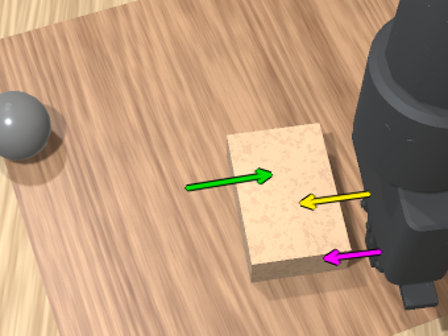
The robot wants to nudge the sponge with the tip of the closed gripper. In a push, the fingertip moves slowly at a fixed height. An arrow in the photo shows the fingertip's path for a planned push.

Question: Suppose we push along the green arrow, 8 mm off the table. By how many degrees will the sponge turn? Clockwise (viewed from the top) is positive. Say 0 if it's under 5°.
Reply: 20
